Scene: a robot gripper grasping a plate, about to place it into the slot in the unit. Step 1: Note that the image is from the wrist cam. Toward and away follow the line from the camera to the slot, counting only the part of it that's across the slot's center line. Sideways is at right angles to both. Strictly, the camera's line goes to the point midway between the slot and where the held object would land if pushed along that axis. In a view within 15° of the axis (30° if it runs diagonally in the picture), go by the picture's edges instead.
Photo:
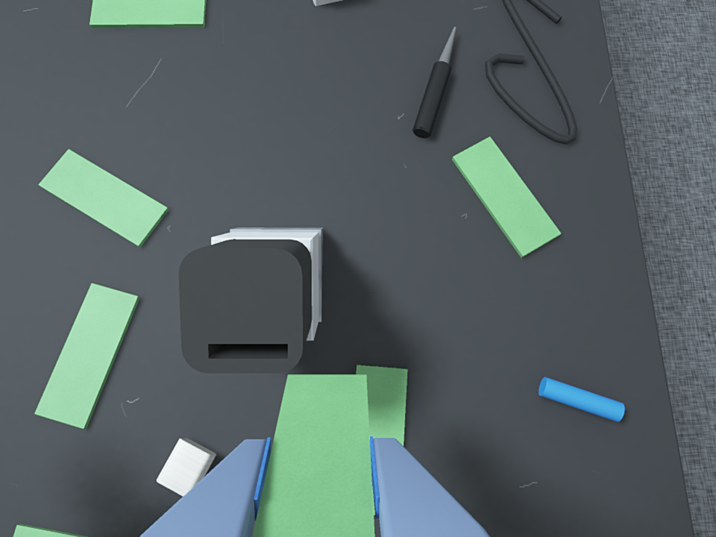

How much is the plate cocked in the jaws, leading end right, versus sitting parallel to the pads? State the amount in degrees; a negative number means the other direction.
1
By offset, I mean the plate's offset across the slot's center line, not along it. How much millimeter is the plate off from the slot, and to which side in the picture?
28.7 mm to the right
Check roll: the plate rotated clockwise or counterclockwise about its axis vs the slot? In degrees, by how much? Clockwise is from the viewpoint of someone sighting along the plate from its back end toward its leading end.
0 degrees
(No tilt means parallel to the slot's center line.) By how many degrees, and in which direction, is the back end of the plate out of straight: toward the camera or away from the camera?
11°, away from the camera
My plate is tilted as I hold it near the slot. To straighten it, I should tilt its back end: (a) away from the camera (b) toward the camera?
b
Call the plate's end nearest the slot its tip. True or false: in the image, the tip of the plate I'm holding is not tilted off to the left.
False
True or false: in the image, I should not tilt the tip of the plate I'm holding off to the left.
True
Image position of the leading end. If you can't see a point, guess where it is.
(327, 378)
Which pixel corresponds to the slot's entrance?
(248, 351)
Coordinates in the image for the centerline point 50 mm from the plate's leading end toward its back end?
(318, 484)
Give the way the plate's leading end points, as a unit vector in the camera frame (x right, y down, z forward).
[-0.01, -0.32, 0.95]
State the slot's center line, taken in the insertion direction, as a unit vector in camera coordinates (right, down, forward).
[-0.02, -0.12, 0.99]
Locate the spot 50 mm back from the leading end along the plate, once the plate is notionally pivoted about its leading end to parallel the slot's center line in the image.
(318, 447)
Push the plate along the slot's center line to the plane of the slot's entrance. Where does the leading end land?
(328, 365)
